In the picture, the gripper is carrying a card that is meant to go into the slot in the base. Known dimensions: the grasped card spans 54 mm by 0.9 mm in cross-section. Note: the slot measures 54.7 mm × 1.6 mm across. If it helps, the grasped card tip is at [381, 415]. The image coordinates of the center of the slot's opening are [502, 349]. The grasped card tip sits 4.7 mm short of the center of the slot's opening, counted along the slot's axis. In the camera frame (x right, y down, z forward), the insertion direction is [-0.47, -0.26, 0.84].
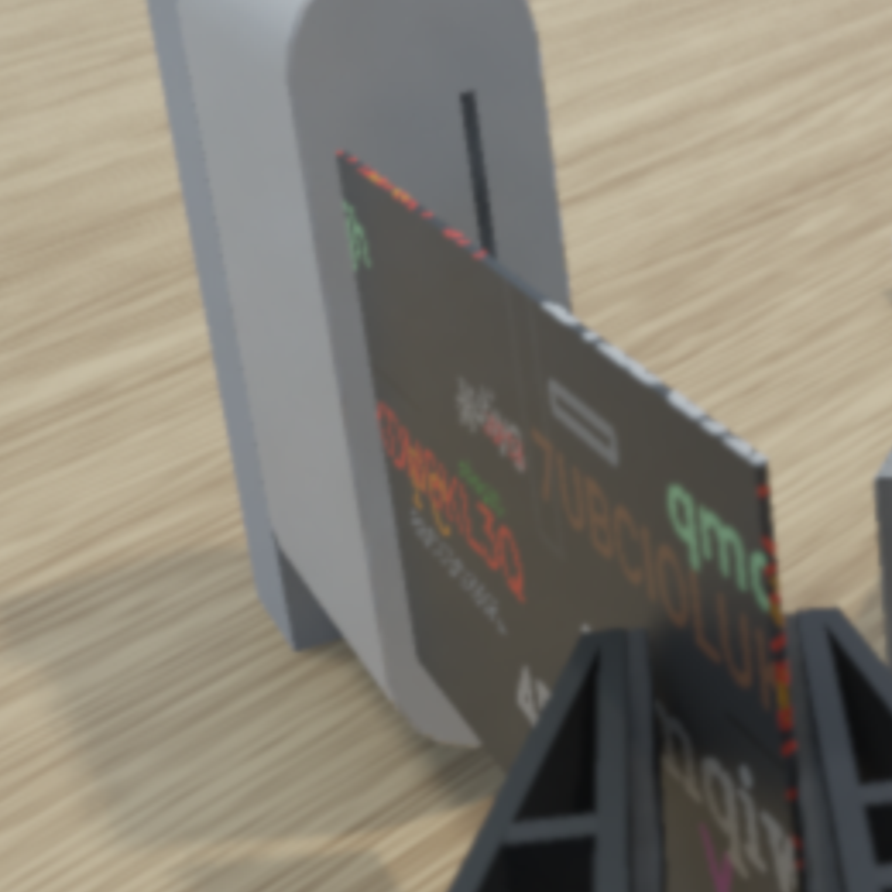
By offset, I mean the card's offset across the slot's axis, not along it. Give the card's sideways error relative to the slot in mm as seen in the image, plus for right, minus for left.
-14.4 mm

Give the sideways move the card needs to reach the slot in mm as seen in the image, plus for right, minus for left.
+14.4 mm

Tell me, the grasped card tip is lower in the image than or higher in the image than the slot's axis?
Lower

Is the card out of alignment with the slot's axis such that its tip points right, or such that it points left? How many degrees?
0 degrees

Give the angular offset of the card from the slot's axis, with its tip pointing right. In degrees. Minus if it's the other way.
0
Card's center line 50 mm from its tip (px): [579, 620]
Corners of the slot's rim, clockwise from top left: [460, 100], [475, 97], [541, 578], [527, 583]
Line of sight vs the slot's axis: 27 degrees
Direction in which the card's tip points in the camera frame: [-0.47, -0.26, 0.84]
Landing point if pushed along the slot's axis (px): [367, 399]
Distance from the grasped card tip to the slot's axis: 14.7 mm
